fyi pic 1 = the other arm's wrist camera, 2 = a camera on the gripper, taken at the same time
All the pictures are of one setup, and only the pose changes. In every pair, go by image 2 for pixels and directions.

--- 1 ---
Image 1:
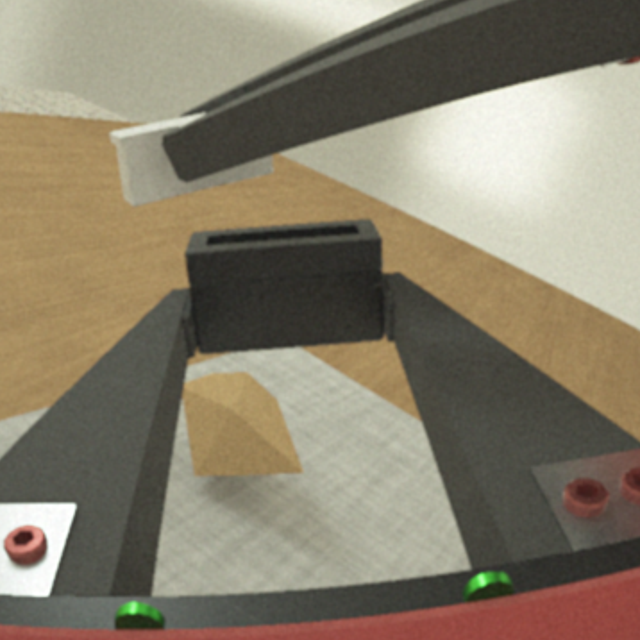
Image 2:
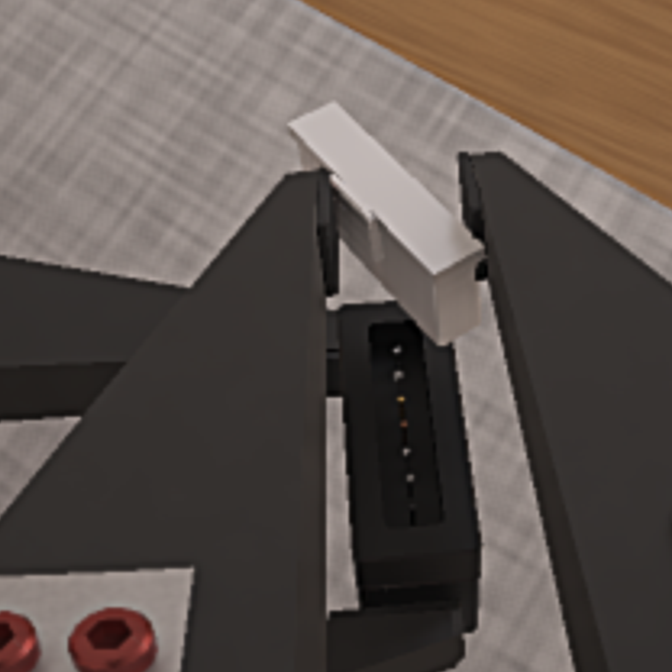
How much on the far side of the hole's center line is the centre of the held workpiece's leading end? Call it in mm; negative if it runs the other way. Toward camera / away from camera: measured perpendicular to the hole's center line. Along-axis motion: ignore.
16.6
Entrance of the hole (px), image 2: (403, 417)

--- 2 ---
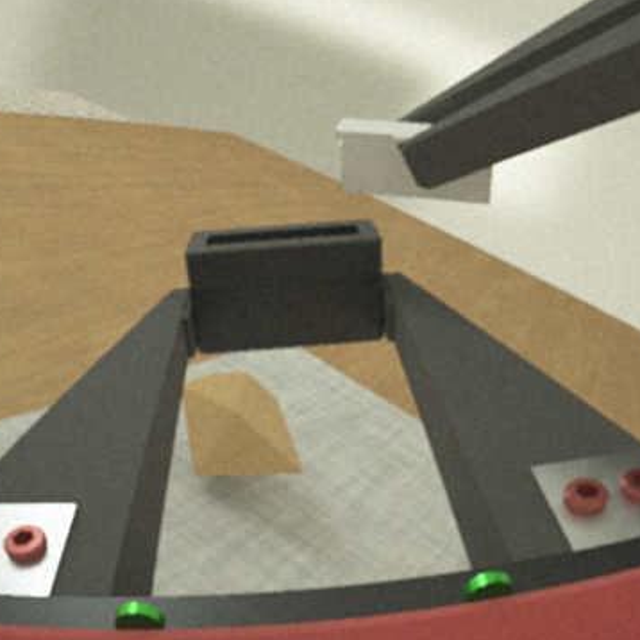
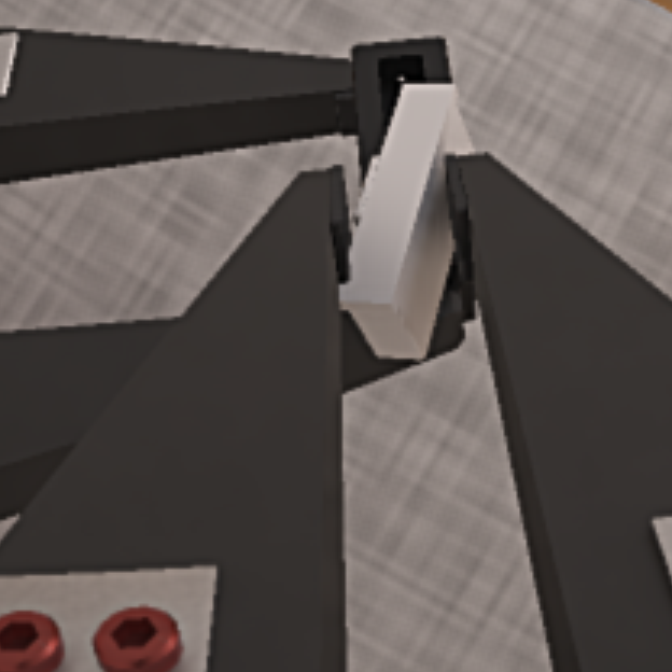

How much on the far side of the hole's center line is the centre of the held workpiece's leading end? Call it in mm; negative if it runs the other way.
-29.6
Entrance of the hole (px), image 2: (408, 129)

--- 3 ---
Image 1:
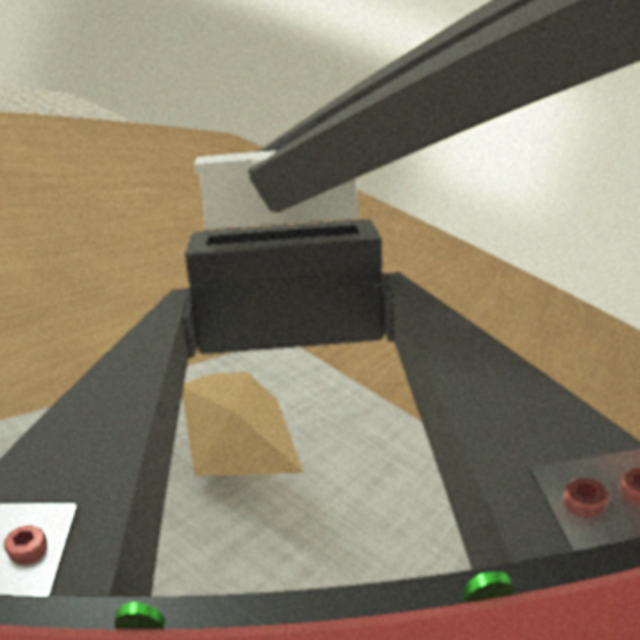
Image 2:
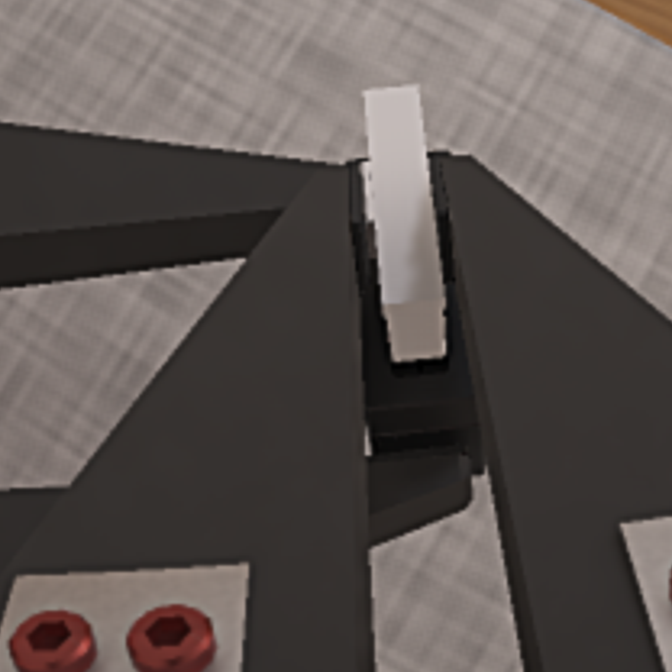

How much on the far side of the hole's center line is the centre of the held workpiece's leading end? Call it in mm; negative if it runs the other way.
0.0
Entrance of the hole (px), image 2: (409, 269)

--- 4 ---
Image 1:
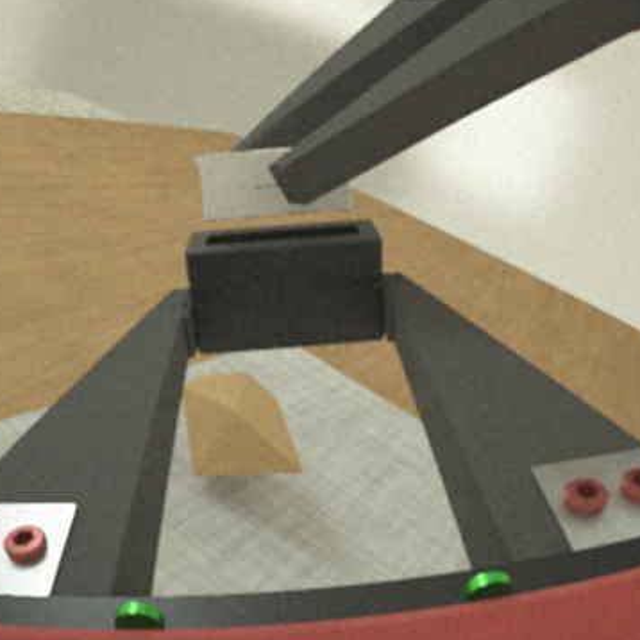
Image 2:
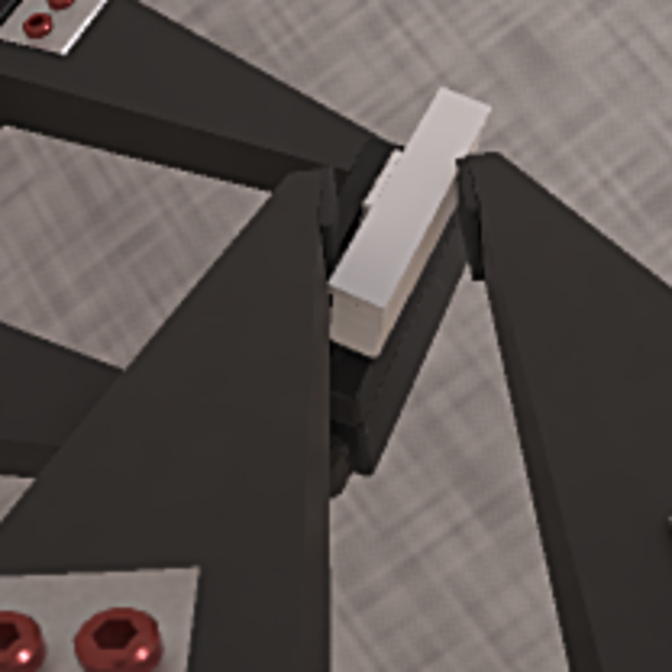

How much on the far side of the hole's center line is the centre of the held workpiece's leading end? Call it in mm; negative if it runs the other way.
-2.3
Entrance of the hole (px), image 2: (362, 257)

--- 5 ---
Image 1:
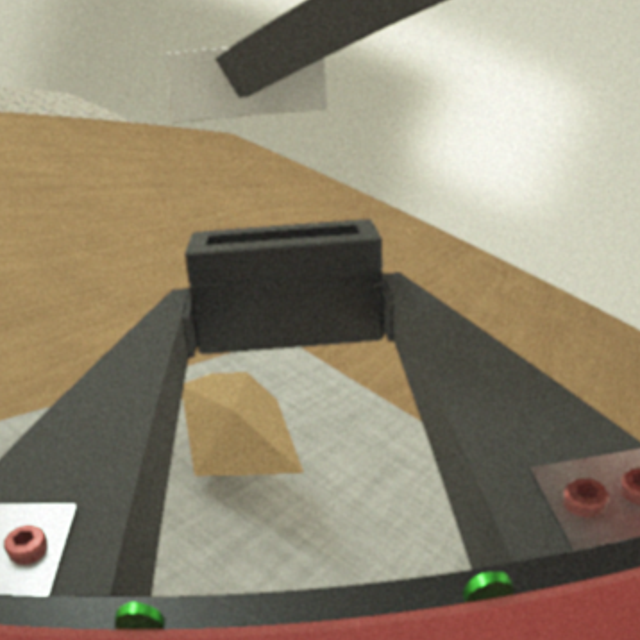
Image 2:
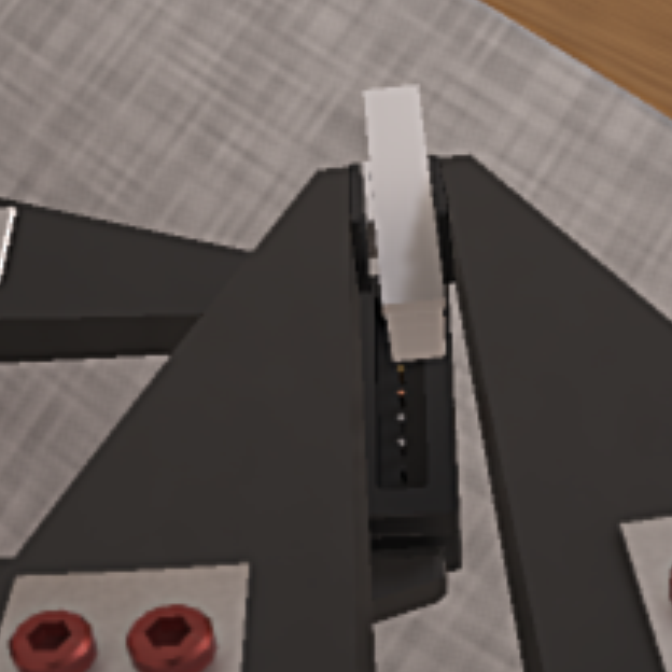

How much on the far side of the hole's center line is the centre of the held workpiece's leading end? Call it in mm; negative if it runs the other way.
5.0
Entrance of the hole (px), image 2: (400, 387)
